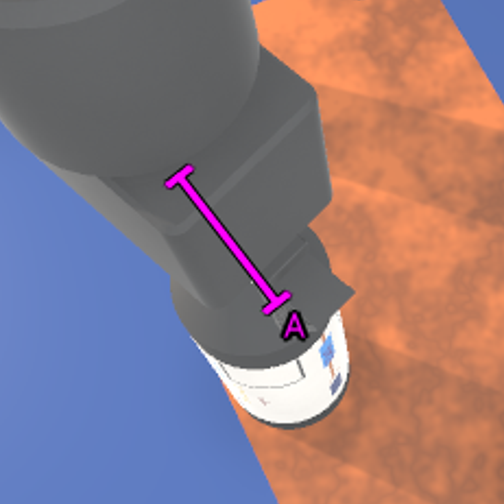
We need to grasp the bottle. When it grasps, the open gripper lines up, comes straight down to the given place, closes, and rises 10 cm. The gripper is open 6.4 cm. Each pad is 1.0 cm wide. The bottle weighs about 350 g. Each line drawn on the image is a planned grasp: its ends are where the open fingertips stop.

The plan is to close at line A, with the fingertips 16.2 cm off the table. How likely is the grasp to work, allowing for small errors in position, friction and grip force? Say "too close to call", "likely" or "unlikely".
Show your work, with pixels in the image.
Open fingertips: (179, 176) and (276, 302)
Way in: clear.
The fingers overlap it by 2.6 cm from their tips.
Width at the pads: 2.8 cm
Once gripped, the pads press on it head-on.
Weight: about 350 g
Center of mass: (270, 324), 0.1 cm horizontally from the middle of where it's gripped
The pads can hold that.
Answer: likely
